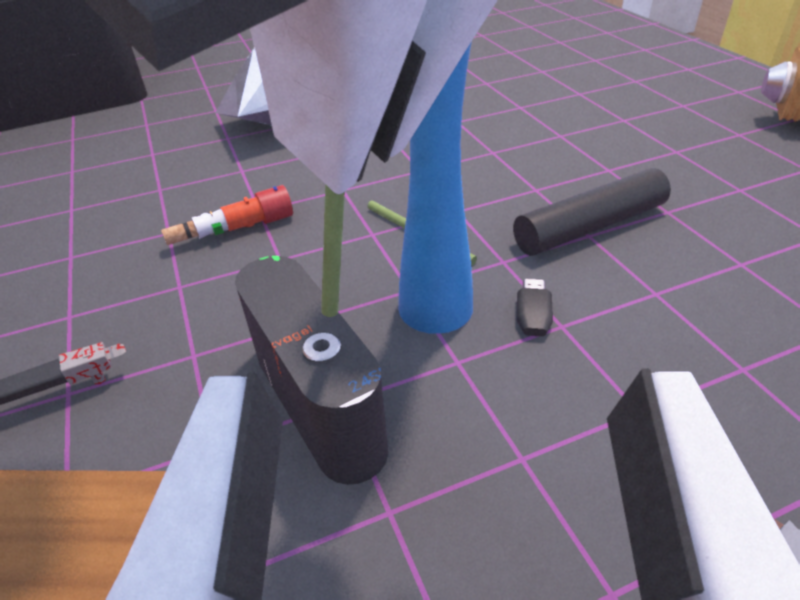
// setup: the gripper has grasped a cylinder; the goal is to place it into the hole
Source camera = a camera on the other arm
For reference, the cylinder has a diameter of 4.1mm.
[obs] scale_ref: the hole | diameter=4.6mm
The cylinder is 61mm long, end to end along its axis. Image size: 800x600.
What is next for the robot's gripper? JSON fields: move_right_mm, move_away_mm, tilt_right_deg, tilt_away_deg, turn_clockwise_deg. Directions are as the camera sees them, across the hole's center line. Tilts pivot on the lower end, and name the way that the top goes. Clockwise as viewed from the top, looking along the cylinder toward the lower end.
{"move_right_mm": -3.6, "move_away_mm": 1.5, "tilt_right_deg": -9, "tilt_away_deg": 1, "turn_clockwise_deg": 0}
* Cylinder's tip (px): (329, 311)
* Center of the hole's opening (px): (321, 345)
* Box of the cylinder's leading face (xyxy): [321, 305, 338, 316]
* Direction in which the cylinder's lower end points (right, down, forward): [-0.11, 0.75, 0.66]
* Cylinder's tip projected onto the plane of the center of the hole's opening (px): (335, 347)
